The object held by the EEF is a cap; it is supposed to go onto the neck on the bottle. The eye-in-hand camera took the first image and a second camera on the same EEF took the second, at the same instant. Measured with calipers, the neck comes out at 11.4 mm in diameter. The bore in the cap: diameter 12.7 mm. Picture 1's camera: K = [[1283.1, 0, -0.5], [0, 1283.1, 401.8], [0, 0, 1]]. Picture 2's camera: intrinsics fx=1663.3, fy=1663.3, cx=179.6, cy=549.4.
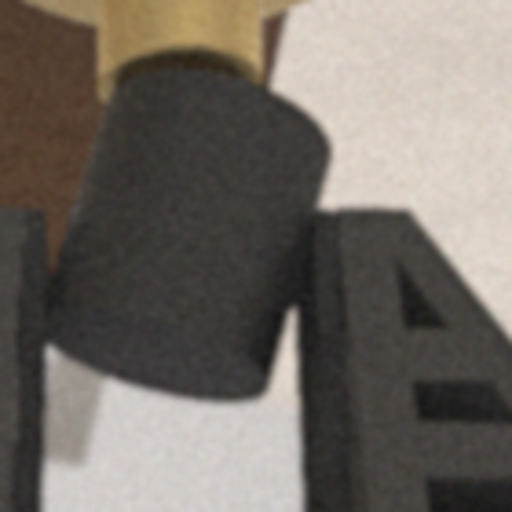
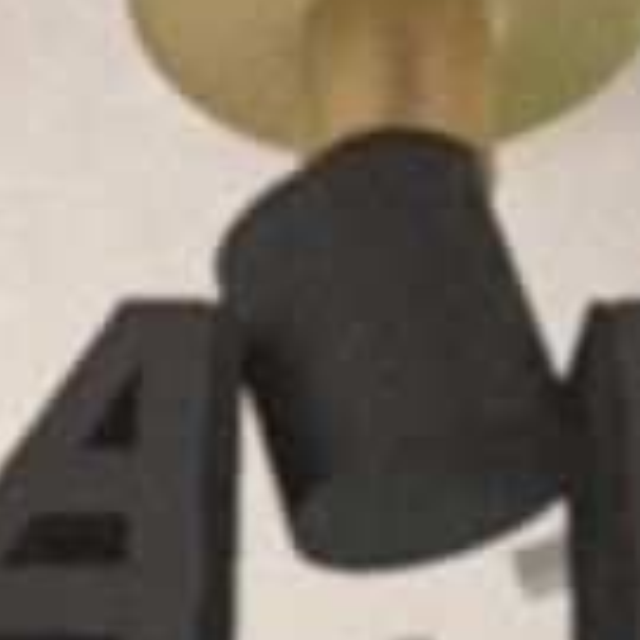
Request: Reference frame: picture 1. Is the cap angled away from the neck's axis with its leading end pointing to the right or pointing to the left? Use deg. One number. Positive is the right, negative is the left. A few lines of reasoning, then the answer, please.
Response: Leading end at [218, 130]
10 mm back along its center line: [180, 260]
If it were straight, that would be at [220, 266]
The difference has a component of 40.2 px to the left
At about 15.05 px/mm, that's 40.2 / 15.05 = 2.7 mm
Its tail end leans asin(2.7 / 10) = 16° that way, so its leading end points to the right
Answer: 16
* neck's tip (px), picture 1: [179, 89]
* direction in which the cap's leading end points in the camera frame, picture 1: [0.30, -0.93, 0.22]
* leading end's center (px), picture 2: [349, 236]
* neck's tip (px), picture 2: [396, 189]
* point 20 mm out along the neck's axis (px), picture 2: [400, 505]
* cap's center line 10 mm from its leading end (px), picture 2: [399, 385]
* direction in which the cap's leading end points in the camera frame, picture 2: [-0.22, -0.87, 0.43]
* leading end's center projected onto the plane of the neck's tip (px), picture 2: [349, 190]
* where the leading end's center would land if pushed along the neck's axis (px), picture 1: [218, 88]
